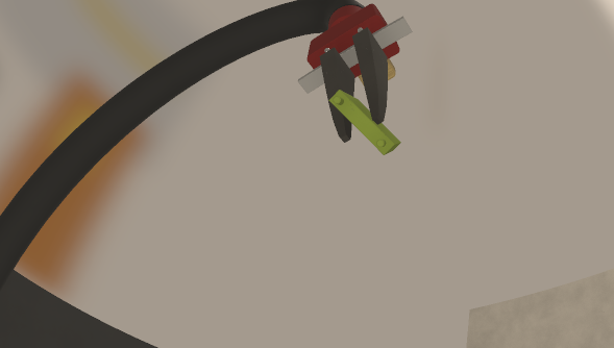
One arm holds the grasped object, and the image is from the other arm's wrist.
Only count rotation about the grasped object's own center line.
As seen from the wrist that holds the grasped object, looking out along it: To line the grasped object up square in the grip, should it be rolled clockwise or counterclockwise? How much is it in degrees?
17° counterclockwise

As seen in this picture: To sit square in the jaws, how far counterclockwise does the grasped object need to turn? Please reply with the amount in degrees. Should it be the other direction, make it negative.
-17

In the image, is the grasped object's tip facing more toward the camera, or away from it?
Toward

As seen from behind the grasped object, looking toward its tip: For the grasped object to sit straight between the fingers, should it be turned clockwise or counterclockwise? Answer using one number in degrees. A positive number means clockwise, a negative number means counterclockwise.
-17

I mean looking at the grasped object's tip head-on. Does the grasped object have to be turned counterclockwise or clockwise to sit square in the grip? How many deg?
17° clockwise
